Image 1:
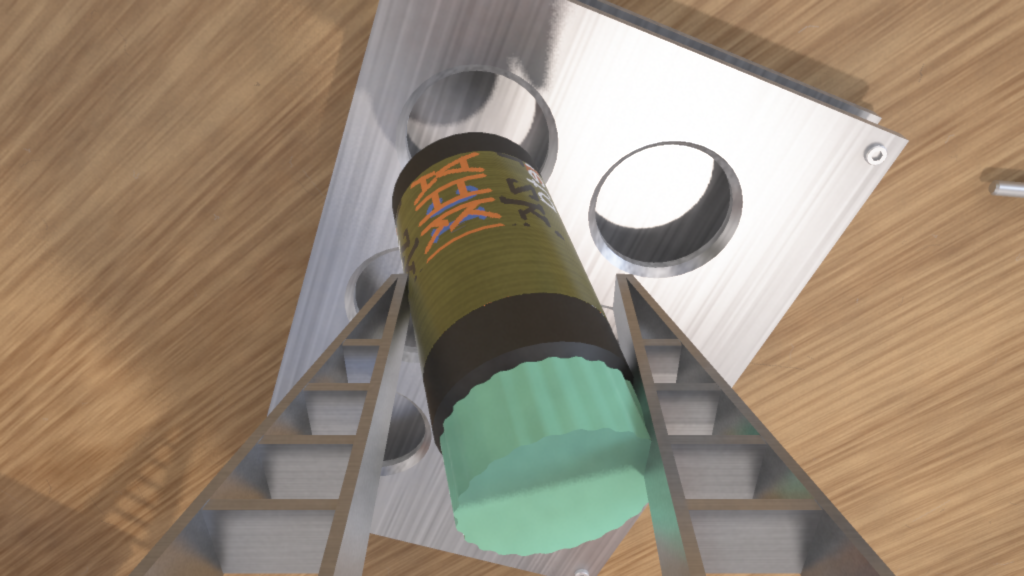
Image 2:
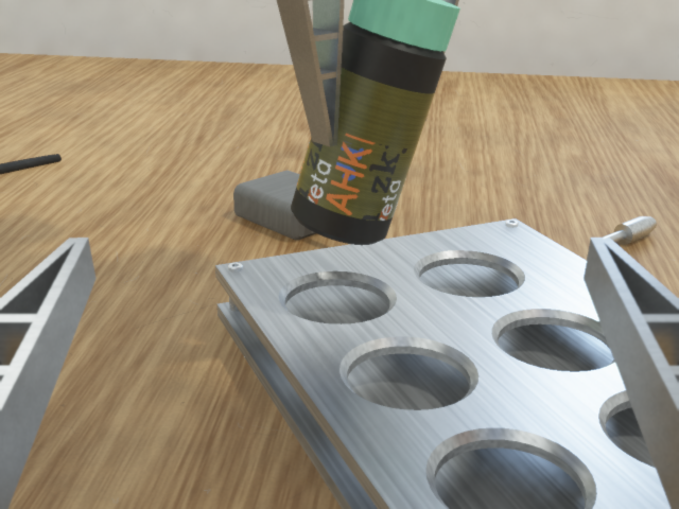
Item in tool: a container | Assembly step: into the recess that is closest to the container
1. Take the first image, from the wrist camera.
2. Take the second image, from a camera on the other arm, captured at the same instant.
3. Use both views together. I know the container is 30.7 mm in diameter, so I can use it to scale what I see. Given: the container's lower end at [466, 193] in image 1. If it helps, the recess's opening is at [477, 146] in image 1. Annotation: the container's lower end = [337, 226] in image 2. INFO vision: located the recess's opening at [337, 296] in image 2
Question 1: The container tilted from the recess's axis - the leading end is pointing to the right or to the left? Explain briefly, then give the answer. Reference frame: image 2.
Leading end at [337, 226]
50 mm back along its center line: [386, 68]
If it were straight, that would be at [339, 62]
The difference has a component of 47.0 px to the right
At about 3.51 px/mm, that's 47.0 / 3.51 = 13.4 mm
Its back end leans asin(13.4 / 50) = 16° that way, so its leading end points to the left
Answer: Left
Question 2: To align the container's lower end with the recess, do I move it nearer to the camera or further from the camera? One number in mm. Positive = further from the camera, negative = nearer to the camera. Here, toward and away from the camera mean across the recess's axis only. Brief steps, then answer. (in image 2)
Image 2: leading end at [337, 226], recess at [337, 296]
Image 1: leading end at [466, 193], recess at [477, 146]
Let g be the gap along the axis, d the offset away from image 2's camera, and s the offset to the right in image 2
s ≈ -0.6 mm
In image 2 it looks 21.4 mm out along the axis: 0.89 g + 0.45 d = 21.4
In image 1 it looks 9.8 mm out along the axis: 0.38 g - 0.73 d + 0.57 s = 9.8
Solving: g = 24.6 mm, d = -1.1 mm
Answer: 1.1
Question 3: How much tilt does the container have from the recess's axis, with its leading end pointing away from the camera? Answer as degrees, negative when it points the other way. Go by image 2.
-3
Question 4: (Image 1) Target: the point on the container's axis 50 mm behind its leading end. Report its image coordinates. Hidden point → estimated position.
[523, 376]
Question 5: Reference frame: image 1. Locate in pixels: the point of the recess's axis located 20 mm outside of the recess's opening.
[473, 182]
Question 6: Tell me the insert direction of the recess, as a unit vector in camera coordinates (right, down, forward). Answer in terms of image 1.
[0.00, -0.55, 0.84]
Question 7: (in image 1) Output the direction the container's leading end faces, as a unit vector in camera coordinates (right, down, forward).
[-0.22, -0.66, 0.72]
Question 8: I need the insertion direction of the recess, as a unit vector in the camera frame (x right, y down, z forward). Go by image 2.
[-0.02, 0.91, 0.40]
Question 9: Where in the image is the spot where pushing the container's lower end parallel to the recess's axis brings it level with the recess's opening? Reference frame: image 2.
[335, 297]
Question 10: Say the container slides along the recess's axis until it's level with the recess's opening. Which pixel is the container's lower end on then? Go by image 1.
[472, 147]
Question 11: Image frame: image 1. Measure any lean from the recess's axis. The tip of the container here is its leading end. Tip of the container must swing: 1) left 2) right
2
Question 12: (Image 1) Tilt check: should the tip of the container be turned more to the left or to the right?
right
